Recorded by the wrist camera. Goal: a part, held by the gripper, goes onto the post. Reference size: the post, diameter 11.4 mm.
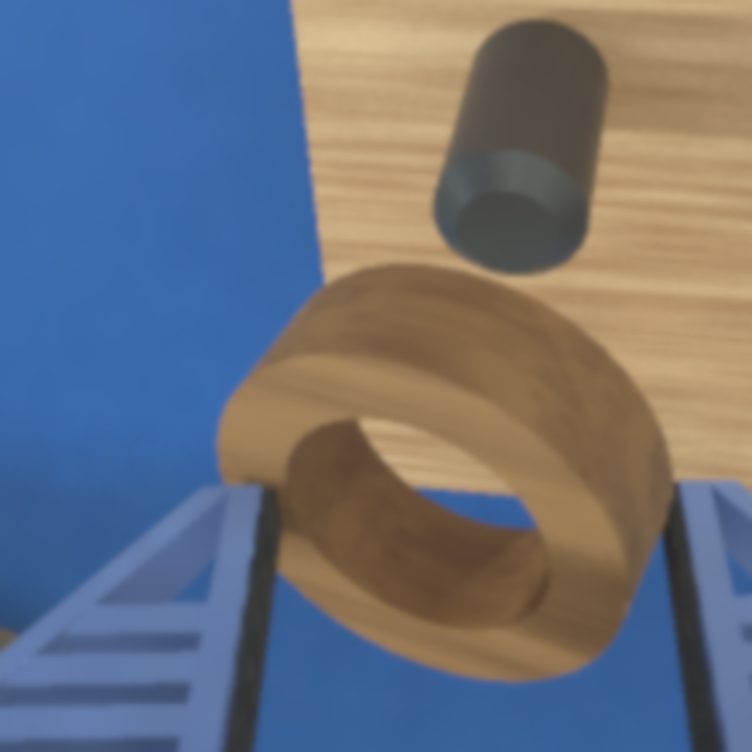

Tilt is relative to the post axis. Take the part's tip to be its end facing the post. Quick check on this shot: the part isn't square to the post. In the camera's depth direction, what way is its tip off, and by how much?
Toward the camera, 3°
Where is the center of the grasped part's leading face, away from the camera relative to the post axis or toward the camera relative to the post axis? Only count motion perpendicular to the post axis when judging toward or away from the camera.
away
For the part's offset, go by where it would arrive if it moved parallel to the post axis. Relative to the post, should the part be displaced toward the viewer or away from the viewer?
Toward the viewer
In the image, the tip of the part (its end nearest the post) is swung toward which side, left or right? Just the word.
right
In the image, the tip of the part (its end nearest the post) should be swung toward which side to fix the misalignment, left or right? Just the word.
left
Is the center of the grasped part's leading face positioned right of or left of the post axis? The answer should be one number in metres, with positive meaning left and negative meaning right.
-0.001
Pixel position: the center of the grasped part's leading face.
(473, 429)
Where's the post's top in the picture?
(506, 232)
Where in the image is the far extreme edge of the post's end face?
(498, 271)
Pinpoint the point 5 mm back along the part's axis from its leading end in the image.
(440, 485)
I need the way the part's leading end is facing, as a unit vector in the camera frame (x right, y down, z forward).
[0.37, -0.57, 0.73]
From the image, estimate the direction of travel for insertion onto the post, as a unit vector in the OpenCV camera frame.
[0.13, -0.61, 0.78]
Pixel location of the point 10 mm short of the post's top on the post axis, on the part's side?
(486, 327)
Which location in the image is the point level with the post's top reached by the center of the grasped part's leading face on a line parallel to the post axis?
(507, 267)
